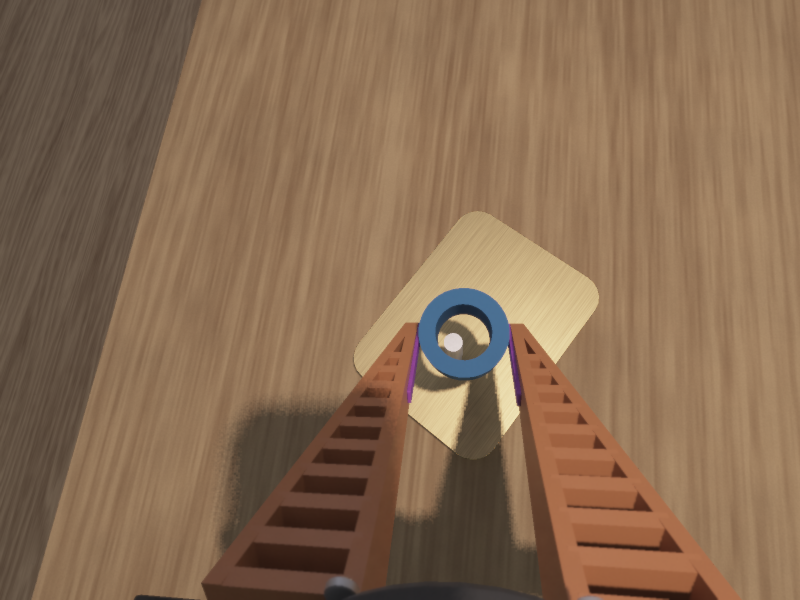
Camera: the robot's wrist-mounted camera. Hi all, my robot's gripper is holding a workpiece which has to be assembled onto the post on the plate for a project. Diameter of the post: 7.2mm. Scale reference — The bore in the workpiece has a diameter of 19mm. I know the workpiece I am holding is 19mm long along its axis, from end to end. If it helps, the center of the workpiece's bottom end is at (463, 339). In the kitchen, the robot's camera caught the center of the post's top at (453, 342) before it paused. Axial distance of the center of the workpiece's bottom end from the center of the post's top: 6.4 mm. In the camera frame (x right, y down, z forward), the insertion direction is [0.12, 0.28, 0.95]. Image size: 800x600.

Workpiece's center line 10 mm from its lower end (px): (463, 335)
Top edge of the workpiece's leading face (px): (462, 299)
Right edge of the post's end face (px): (462, 342)
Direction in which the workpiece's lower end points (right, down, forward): [0.12, 0.21, 0.97]
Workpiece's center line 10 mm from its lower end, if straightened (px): (463, 333)
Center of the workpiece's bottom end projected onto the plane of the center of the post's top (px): (463, 342)

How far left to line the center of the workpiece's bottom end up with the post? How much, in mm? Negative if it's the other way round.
3.9

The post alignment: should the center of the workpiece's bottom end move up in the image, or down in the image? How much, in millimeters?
0.3 mm up

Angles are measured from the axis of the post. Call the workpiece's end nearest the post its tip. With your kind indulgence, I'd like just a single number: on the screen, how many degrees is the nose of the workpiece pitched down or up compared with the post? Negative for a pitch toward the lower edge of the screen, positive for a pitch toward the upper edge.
+4°
